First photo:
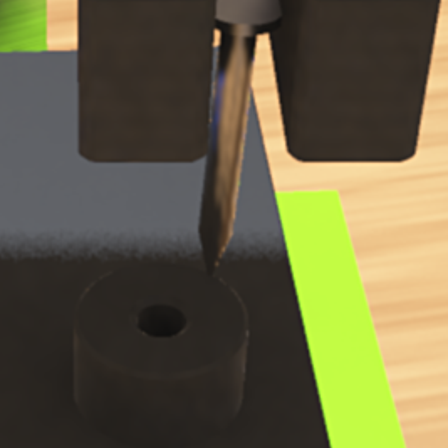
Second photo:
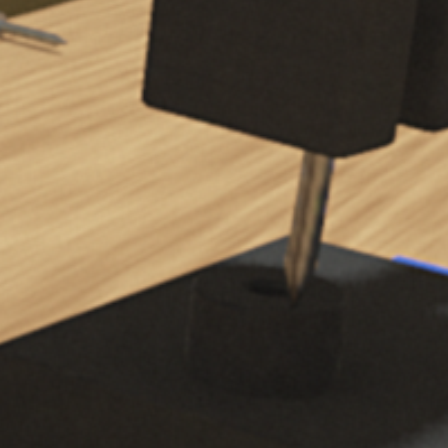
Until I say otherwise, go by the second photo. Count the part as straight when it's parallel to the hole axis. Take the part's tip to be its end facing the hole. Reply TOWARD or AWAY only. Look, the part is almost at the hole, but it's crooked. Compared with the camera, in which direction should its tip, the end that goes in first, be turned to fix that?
TOWARD
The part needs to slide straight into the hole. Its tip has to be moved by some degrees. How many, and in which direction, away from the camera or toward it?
5 degrees, toward the camera.
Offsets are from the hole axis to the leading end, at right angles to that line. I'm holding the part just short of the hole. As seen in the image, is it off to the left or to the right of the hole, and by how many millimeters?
To the right, 2.4 mm
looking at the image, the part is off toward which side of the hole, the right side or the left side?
the right side
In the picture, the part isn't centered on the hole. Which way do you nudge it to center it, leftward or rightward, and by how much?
Leftward, 2.4 mm
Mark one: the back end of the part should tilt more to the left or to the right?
left
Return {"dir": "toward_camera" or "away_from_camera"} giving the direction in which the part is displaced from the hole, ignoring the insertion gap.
{"dir": "toward_camera"}
